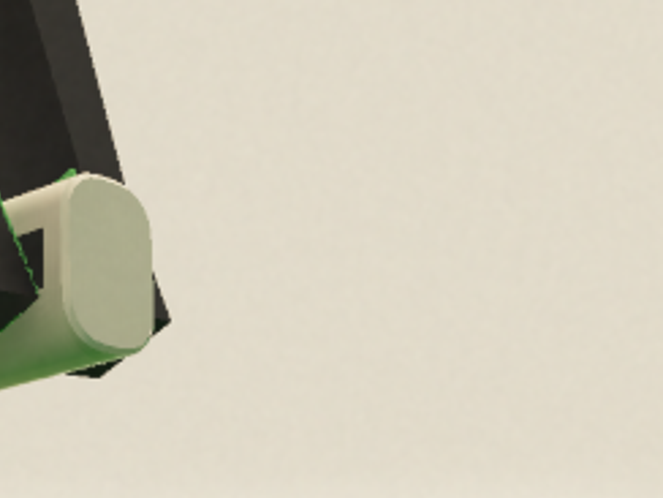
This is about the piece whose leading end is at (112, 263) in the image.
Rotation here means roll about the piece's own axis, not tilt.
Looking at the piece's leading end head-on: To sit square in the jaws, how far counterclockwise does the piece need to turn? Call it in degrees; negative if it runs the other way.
5
